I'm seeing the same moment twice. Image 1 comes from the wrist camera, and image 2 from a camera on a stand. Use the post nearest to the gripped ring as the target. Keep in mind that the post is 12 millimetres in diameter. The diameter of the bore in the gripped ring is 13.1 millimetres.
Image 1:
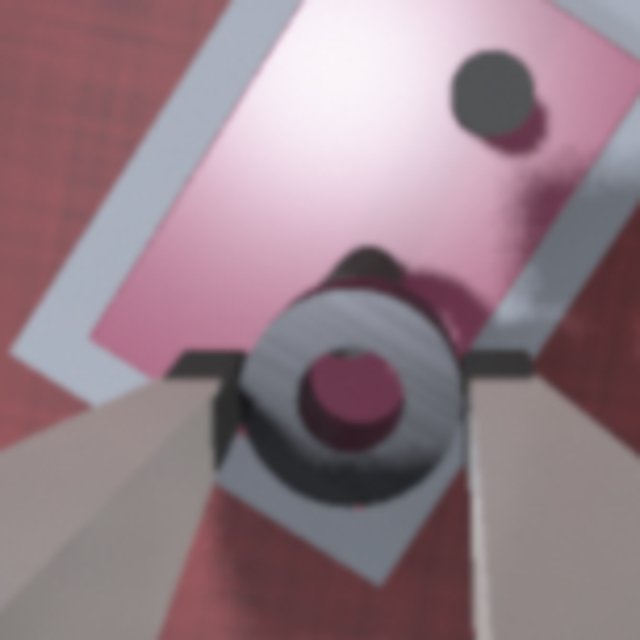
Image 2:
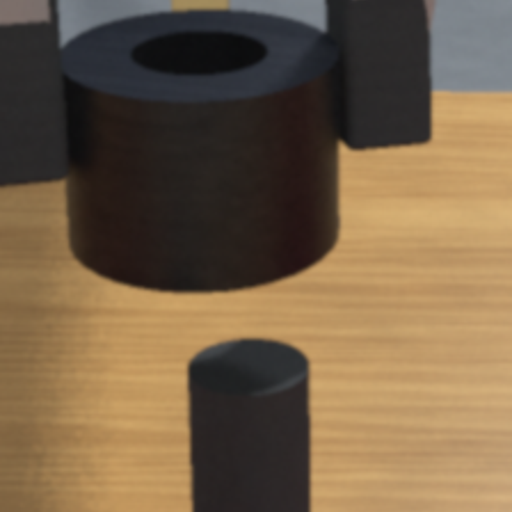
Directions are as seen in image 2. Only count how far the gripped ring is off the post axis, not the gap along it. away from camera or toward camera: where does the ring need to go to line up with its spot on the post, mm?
toward camera, 5.7 mm
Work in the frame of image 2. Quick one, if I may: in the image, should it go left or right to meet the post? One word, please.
right
